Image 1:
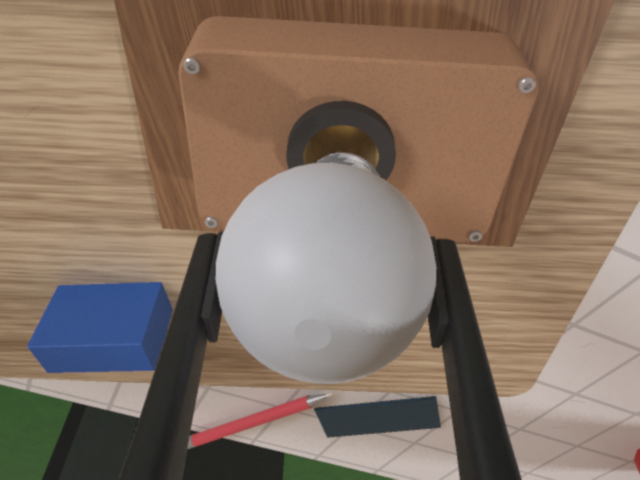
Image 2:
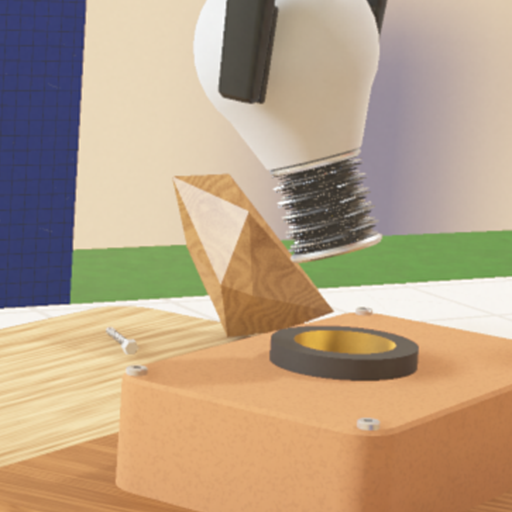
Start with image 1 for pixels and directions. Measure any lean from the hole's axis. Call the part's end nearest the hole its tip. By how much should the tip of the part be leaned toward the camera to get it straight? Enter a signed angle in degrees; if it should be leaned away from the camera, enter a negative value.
18°
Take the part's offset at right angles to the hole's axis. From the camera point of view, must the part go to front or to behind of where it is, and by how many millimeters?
To behind, 4.4 mm
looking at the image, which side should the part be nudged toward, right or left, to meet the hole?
left
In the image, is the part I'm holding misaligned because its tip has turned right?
Yes
